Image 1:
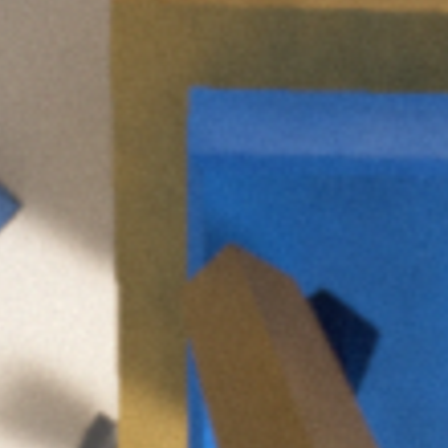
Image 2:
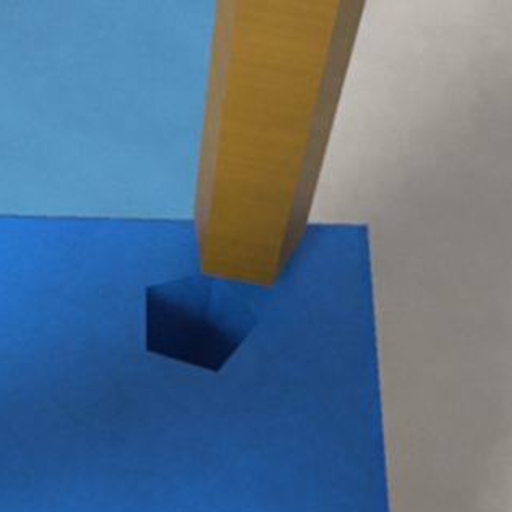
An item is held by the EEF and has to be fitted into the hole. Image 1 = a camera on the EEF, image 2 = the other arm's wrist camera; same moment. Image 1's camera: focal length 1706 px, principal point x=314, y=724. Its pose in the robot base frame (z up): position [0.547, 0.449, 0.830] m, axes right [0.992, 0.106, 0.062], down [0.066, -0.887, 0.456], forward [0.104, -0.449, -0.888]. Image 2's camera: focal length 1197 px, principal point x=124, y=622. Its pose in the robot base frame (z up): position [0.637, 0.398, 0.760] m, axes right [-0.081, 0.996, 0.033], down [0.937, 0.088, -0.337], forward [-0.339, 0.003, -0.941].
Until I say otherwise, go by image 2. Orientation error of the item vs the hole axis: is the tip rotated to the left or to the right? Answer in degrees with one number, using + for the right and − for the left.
+1
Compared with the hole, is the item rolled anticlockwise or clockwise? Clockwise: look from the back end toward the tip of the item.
anticlockwise
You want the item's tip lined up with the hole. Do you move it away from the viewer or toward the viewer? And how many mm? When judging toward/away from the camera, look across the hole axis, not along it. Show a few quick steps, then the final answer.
Image 2: tip at x=245, y=238, hole at x=196, y=319
Image 1: tip at x=237, y=304, hole at x=321, y=349
Let g be the gap along the axis, d the offset away from image 2's camera, and s the offset to the right in image 2
s ≈ 3.6 mm
In image 2 it looks 9.1 mm out along the axis: 0.56 g + 0.83 d - 0.02 s = 9.1
In image 1 it looks -7.2 mm across the axis (right is positive): -0.9 d + 0.43 s = -7.2
Solving: g = 2.0 mm, d = 9.7 mm
Final answer: toward, 9.7 mm
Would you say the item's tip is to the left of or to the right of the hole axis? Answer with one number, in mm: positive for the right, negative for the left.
+3.6
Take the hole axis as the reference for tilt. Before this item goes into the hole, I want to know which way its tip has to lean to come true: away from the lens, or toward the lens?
Toward the lens
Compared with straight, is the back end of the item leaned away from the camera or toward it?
Toward the camera
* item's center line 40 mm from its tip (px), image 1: x=283, y=429
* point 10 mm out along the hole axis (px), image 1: x=327, y=375
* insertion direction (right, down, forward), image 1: [-0.06, -0.46, 0.89]
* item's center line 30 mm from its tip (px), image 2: x=283, y=30
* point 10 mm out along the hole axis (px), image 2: x=205, y=261
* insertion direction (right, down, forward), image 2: [-0.03, 0.34, 0.94]
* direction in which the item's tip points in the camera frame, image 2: [-0.01, 0.27, 0.96]
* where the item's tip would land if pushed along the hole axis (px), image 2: x=242, y=250
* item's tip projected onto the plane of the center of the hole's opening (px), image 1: x=237, y=299
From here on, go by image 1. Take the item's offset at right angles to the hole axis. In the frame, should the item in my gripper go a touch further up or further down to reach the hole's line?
down
